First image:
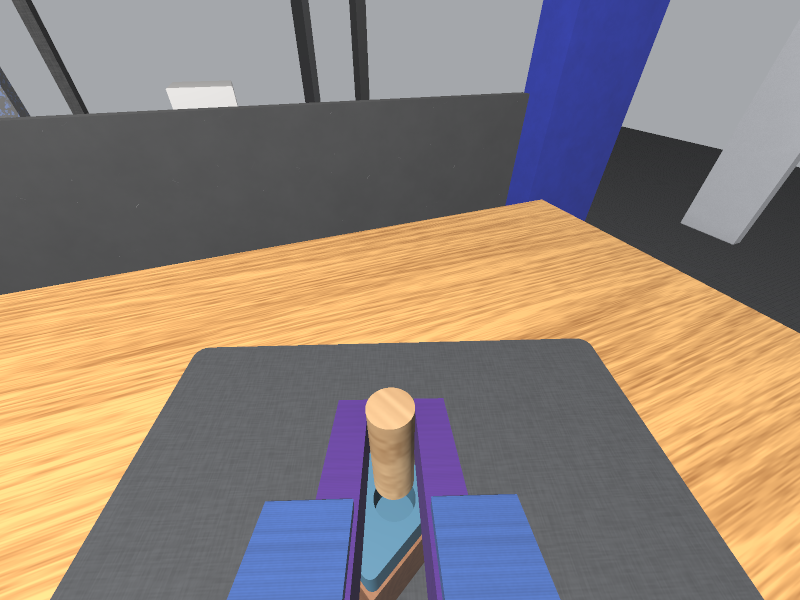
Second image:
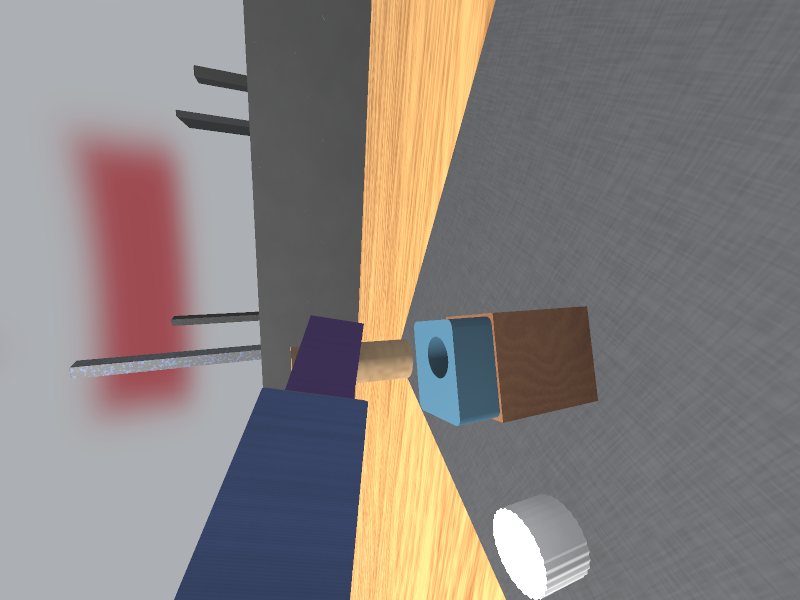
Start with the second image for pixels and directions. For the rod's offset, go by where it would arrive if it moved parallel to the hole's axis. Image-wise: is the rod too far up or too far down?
Too far up
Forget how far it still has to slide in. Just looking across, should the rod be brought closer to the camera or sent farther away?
closer
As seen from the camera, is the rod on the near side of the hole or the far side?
far
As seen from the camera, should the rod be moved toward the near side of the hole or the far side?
near
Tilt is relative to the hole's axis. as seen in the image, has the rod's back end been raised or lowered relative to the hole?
it's been raised.
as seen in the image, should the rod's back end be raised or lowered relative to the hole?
it should be lowered.
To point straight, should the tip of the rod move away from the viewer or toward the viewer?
away
